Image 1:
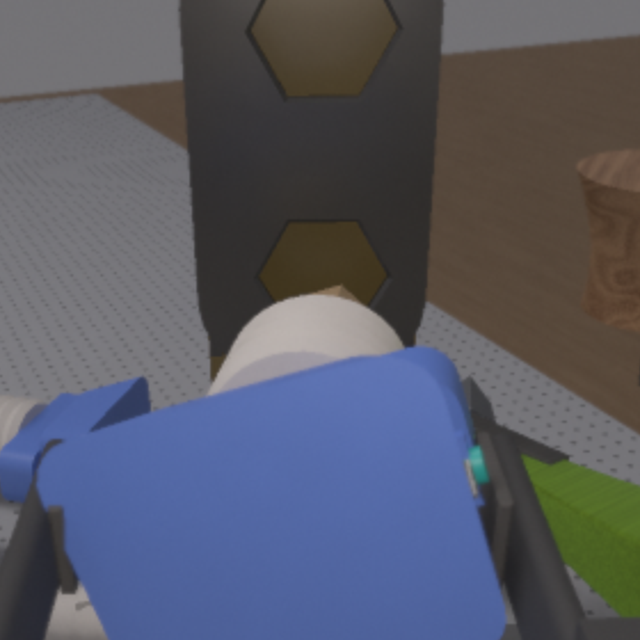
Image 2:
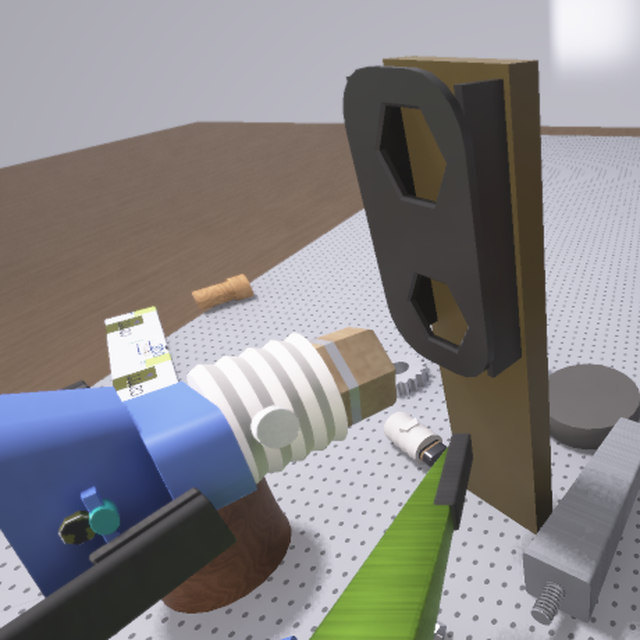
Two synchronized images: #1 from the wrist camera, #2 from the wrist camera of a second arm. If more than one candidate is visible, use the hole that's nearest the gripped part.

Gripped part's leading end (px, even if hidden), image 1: (326, 349)
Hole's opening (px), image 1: (322, 279)
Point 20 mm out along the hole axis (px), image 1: (323, 311)
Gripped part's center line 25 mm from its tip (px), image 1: (314, 393)
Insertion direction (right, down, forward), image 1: [0.04, -0.51, 0.86]
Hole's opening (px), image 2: (436, 313)
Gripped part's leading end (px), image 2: (374, 364)
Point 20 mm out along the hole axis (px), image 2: (391, 338)
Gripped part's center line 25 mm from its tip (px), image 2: (298, 395)
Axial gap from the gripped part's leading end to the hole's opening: 28.7 mm
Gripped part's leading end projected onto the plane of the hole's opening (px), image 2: (439, 326)
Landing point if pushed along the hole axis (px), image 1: (325, 300)
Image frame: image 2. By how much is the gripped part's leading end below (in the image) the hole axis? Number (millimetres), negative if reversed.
4.7
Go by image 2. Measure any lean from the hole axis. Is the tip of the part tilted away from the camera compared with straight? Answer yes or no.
no
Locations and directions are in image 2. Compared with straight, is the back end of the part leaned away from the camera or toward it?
Away from the camera
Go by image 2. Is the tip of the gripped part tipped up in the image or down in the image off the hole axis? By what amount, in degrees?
7° down
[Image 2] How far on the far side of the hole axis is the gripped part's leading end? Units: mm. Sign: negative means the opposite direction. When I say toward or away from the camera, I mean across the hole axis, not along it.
2.7
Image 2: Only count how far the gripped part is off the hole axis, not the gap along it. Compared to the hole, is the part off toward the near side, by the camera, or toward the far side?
Toward the far side, 2.7 mm.
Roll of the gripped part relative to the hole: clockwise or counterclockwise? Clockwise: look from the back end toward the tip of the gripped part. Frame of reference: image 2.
Counterclockwise
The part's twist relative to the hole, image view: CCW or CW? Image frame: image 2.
CCW
